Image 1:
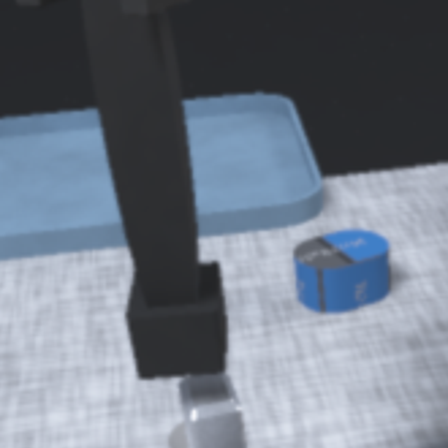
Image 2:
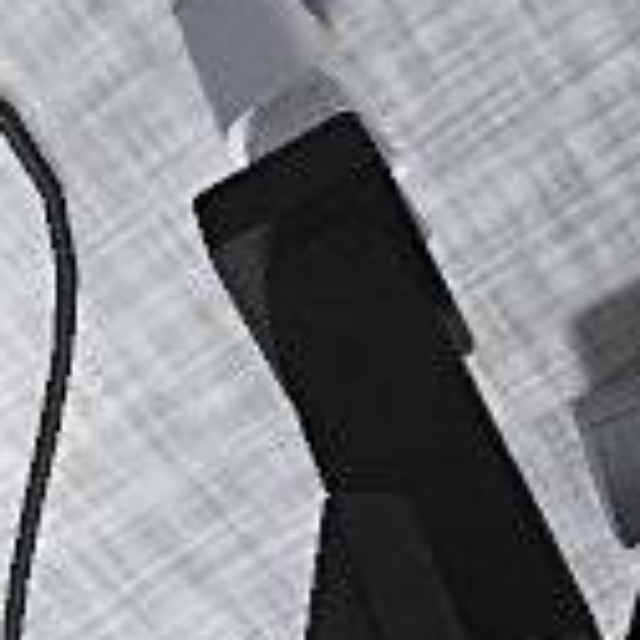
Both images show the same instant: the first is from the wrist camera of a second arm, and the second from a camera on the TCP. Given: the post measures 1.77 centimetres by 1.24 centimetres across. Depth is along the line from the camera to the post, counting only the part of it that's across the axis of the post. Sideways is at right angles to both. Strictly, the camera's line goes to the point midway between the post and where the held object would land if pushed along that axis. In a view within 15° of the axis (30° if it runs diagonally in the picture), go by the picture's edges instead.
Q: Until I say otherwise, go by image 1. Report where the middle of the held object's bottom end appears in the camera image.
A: (184, 349)
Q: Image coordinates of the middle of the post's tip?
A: (207, 388)
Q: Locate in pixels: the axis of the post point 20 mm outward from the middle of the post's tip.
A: (195, 311)
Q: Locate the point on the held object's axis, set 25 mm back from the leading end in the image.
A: (167, 248)
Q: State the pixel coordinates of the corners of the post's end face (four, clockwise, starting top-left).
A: (183, 377), (221, 370), (232, 400), (194, 408)
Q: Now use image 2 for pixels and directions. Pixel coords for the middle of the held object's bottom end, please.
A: (317, 245)
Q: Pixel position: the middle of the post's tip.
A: (352, 226)
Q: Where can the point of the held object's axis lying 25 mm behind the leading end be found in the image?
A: (363, 343)
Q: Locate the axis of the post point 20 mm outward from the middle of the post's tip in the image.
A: (390, 298)
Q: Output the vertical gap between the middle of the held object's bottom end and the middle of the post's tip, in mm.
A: 8 mm
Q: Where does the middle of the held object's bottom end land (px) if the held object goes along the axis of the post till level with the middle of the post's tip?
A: (304, 216)
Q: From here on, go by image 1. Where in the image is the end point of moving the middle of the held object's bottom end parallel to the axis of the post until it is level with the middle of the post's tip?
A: (190, 380)
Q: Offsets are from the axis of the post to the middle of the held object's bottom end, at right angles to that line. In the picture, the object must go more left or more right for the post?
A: More right
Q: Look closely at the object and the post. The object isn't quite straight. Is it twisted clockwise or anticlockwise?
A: clockwise
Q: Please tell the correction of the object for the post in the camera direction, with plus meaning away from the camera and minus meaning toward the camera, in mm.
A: -5 mm
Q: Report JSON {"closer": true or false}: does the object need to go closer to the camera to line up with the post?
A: {"closer": true}
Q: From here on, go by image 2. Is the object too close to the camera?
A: Yes.
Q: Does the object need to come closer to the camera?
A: No.
